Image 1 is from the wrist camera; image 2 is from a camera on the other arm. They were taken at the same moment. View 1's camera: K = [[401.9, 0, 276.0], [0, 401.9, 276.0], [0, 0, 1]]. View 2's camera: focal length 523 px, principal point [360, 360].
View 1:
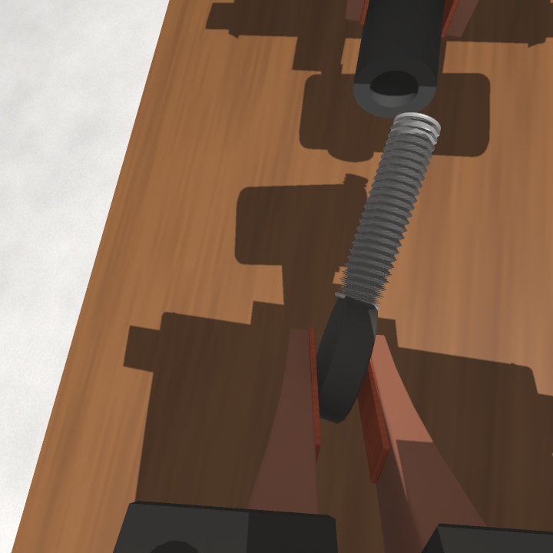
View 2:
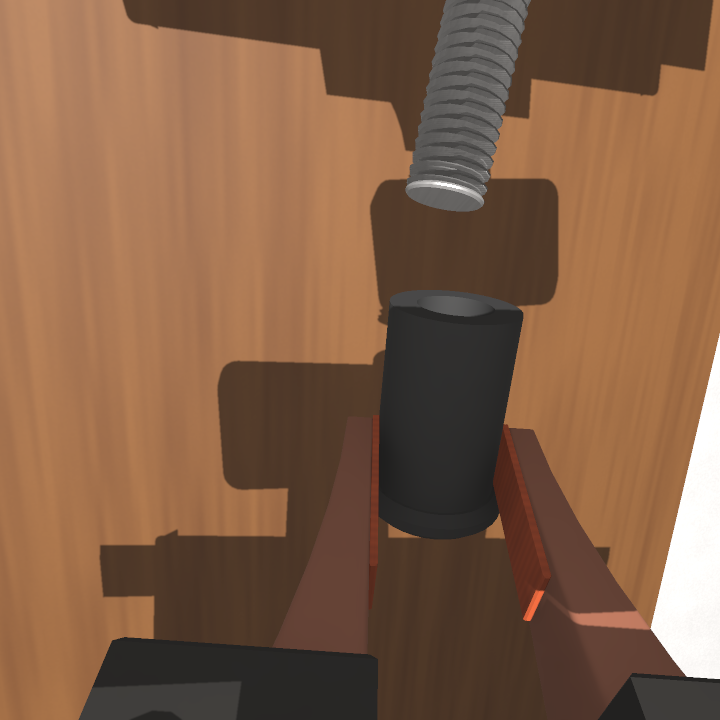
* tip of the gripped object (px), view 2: [443, 199]
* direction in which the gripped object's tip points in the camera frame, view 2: [-0.21, 0.98, 0.06]
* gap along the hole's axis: 11.8 mm
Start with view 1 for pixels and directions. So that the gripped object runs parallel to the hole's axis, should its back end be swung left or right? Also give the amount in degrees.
12° right
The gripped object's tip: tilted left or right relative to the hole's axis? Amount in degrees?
12° right
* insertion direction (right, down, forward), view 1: [0.19, -0.93, 0.31]
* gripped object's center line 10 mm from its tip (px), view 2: [466, 96]
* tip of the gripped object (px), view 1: [417, 123]
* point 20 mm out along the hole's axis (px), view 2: [481, 114]
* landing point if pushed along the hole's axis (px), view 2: [429, 316]
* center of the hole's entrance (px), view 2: [455, 305]
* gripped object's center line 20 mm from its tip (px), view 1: [378, 237]
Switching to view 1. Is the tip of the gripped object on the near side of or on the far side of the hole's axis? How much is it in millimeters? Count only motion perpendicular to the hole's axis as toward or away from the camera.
4.7 mm to the near side
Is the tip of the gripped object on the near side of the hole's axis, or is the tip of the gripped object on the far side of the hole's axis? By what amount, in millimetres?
4.7 mm to the near side
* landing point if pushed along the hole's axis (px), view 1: [423, 68]
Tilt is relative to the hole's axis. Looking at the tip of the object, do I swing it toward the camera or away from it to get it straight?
Away
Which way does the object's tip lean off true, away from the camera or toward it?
Toward
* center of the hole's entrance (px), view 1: [393, 89]
